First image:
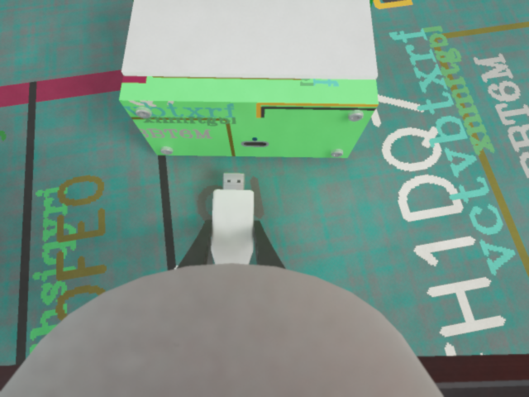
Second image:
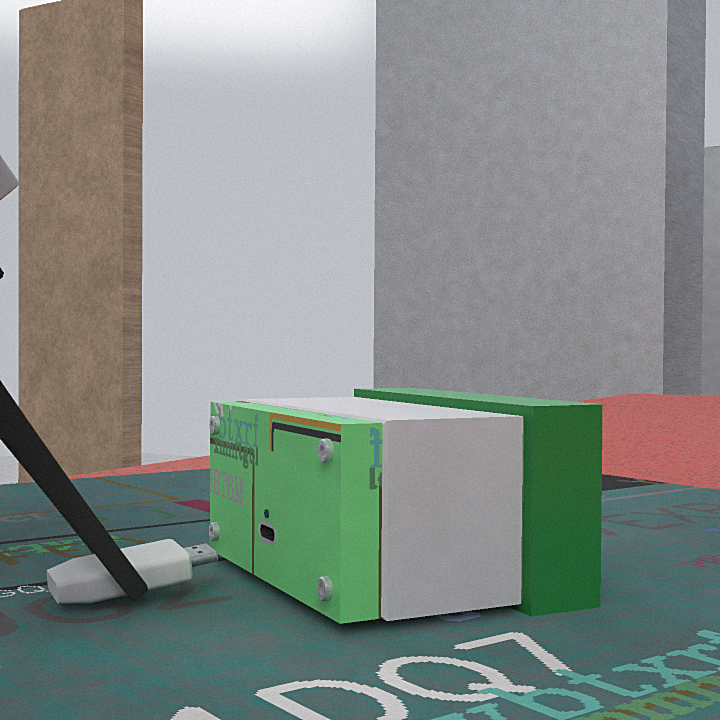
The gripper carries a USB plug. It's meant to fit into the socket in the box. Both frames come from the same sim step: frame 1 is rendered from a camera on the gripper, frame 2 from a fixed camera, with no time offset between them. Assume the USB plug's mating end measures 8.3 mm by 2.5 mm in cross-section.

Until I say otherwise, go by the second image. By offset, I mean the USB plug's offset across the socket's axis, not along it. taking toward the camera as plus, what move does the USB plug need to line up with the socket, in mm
+8.7 mm

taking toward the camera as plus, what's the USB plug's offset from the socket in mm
-8.7 mm

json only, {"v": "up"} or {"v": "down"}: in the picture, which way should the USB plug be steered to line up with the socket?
{"v": "up"}

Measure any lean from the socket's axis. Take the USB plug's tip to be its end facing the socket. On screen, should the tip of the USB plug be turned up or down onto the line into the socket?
down
